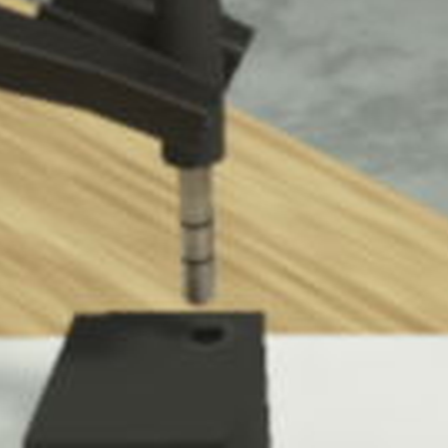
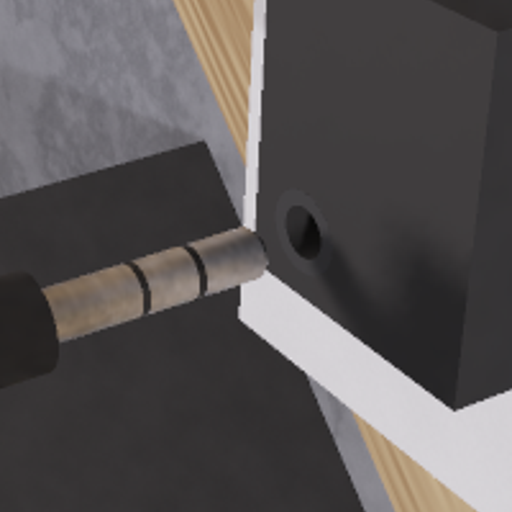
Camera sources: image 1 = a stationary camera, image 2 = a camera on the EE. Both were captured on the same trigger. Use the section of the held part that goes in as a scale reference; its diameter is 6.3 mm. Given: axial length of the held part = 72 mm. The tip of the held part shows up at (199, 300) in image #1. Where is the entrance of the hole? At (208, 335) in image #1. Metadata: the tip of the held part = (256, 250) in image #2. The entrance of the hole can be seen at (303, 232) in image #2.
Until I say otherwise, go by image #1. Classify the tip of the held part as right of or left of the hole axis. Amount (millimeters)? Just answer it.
1.2 mm left
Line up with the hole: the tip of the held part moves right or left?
right
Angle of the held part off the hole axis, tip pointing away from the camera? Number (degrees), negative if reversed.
-0.6
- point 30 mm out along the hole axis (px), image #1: (199, 192)
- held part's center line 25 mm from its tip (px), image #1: (194, 179)
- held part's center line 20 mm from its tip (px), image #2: (110, 296)
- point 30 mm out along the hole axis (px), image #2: (89, 300)
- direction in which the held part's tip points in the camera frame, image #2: [0.91, -0.23, 0.34]
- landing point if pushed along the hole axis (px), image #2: (309, 234)
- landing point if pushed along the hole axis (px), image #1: (201, 336)
